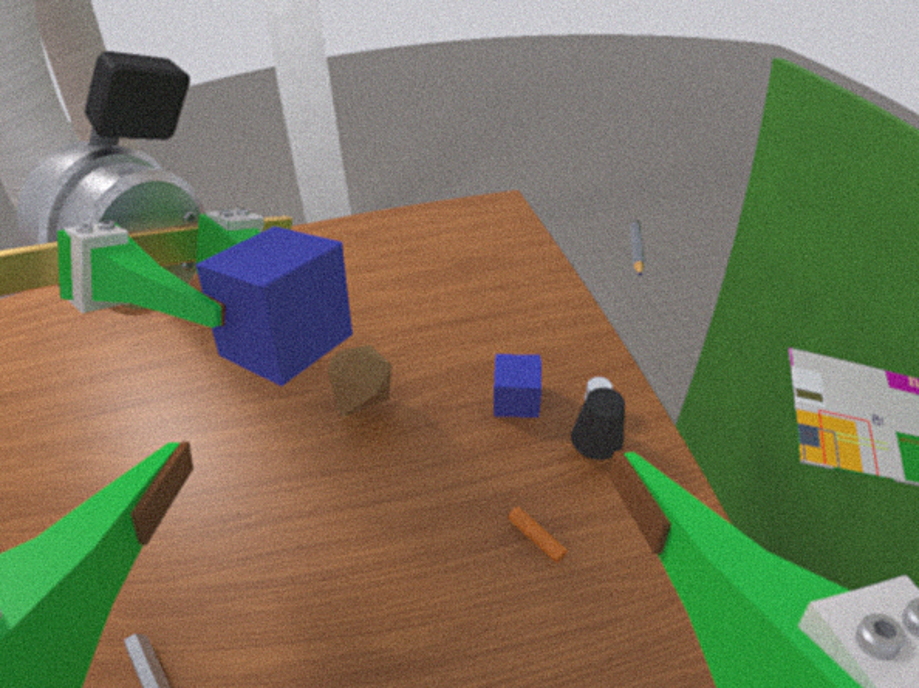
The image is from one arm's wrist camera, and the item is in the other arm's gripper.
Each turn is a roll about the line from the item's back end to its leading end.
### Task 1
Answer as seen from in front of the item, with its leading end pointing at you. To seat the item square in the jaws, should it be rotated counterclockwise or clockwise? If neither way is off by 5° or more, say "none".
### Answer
Clockwise
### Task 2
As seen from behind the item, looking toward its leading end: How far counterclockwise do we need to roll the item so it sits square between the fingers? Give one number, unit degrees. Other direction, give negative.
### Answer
15
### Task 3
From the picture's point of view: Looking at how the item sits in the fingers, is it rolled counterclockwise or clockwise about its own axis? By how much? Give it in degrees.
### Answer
15° counterclockwise
